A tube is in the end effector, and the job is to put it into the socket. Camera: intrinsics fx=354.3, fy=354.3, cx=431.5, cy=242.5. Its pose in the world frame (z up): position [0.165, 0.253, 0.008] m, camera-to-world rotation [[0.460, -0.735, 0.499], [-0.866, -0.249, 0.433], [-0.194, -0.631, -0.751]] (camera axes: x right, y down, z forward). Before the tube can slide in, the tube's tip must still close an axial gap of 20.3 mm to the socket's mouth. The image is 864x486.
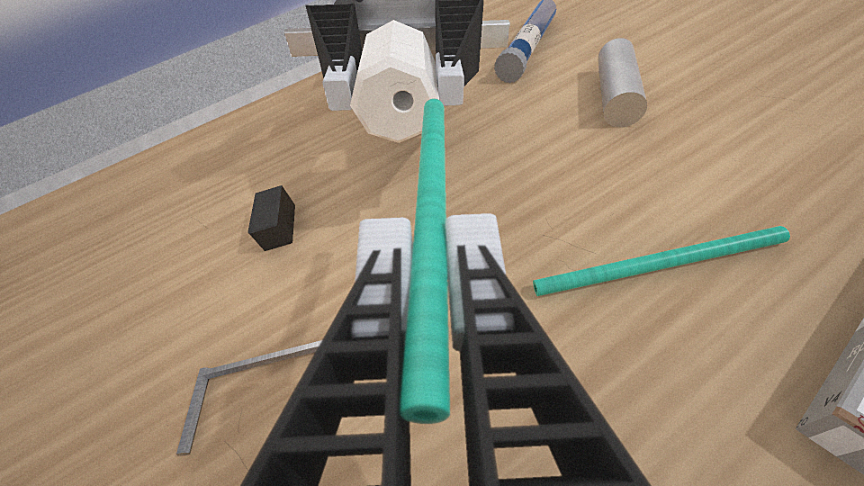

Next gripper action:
Tilt the tube's rear end 3° right and 4° away from the camera, pivoting on its tip. Move the tube 11 mm left and 8 mm away from the camera. Then push it straight in.
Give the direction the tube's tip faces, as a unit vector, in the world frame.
[0.88, 0.47, -0.11]
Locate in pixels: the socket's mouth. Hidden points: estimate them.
(403, 101)
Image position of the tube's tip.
(433, 108)
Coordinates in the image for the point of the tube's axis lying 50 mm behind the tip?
(431, 201)
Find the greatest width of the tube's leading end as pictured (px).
20 px
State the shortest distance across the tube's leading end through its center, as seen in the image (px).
20 px
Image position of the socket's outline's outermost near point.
(402, 91)
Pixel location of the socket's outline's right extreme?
(413, 101)
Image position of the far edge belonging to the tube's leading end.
(433, 118)
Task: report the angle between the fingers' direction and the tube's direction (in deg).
14°
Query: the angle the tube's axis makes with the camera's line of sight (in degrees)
23°
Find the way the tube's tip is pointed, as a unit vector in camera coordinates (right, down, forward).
[0.02, -0.69, 0.72]
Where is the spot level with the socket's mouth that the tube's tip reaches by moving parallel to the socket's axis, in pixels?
(431, 81)
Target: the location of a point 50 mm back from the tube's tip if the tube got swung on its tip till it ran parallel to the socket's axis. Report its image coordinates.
(443, 213)
